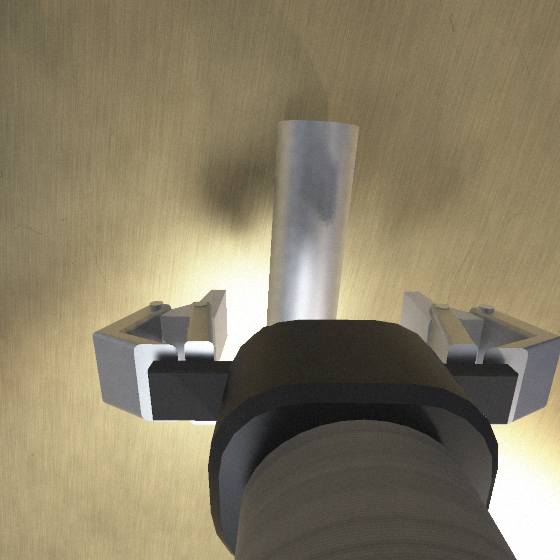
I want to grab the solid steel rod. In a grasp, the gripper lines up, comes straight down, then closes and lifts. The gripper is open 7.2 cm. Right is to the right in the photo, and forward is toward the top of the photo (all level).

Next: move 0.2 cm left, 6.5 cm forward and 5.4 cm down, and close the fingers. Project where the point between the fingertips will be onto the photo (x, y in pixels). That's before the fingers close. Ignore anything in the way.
(305, 150)

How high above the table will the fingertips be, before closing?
0.6 cm

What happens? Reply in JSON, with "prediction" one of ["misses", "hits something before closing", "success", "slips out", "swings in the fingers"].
{"prediction": "swings in the fingers"}

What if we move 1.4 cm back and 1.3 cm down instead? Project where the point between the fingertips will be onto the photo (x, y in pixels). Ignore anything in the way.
(310, 331)

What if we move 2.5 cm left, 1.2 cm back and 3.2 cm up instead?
(247, 381)

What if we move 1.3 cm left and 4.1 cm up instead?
(283, 366)

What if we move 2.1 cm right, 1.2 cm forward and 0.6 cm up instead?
(369, 291)

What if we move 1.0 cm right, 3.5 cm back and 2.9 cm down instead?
(328, 354)

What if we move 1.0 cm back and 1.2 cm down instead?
(311, 324)

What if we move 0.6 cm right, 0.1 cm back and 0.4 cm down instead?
(326, 313)
